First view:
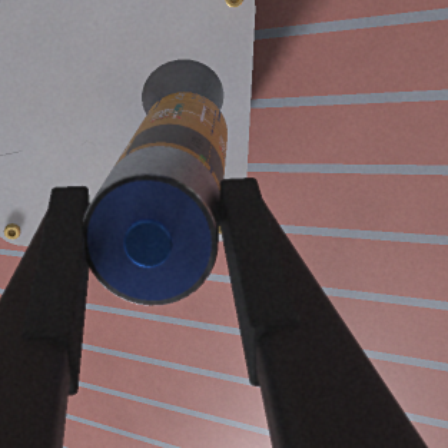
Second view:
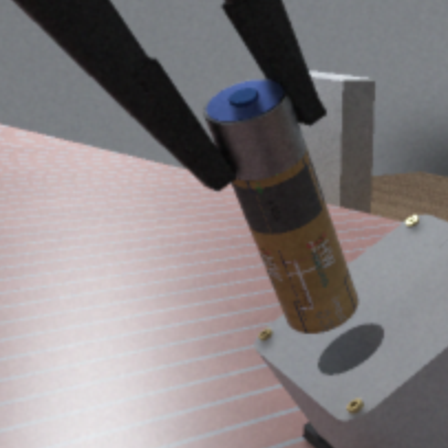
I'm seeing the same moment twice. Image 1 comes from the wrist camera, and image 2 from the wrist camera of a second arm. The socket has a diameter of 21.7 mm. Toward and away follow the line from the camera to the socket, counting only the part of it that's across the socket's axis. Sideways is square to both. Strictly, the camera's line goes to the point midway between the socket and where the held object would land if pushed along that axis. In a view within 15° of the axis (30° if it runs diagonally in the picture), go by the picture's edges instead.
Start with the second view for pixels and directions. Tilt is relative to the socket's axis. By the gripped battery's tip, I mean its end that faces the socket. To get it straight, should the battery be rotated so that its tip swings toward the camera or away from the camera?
Toward the camera
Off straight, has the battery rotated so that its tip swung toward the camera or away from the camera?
Away from the camera
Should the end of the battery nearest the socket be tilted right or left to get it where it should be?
right
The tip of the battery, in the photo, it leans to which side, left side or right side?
left
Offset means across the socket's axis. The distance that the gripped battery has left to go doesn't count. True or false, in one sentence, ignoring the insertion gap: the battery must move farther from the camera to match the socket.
False, it must not move farther from the camera.
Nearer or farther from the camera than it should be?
farther
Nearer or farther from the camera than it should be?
farther
